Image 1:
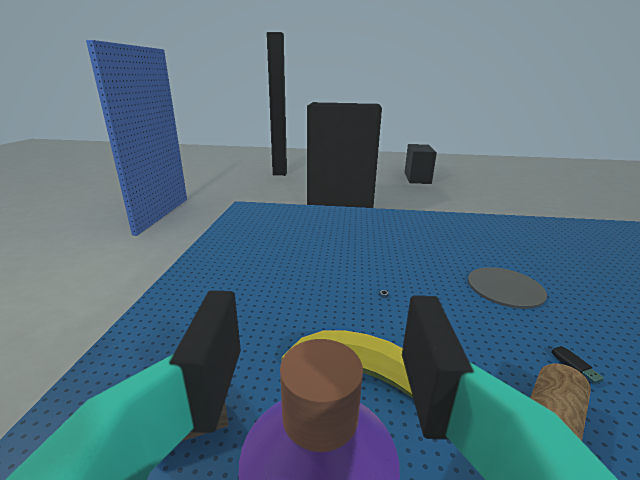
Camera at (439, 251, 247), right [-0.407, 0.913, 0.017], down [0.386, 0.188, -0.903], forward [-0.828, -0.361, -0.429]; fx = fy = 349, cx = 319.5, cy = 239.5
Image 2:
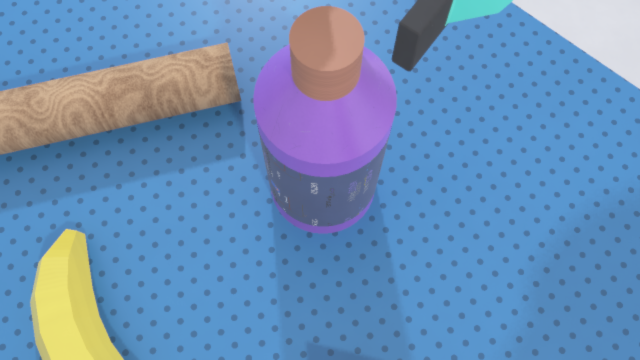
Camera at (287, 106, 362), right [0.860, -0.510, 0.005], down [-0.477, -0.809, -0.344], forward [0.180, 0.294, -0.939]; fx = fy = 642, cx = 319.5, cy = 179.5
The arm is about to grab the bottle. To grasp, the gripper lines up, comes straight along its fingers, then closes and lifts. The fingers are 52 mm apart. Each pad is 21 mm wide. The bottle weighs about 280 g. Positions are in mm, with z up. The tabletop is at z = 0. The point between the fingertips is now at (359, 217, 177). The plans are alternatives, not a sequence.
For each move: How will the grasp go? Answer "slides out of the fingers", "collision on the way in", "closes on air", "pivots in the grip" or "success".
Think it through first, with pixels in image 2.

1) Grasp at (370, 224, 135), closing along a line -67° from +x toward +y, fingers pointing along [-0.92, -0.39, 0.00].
Open fingertips: (294, 9) and (397, 74)
Their height above the table: 135 mm
Way in: clear.
The fingers overlap it by 5 mm from their tips.
They meet a corner or a slope.
That's too steep for friction to hold.
Answer: slides out of the fingers

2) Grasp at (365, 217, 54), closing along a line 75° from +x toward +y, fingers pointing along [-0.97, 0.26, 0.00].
Open fingertips: (322, 97) and (349, 185)
Their height above the table: 54 mm
Way in: a finger hits the bottle at (375, 172).
Answer: collision on the way in
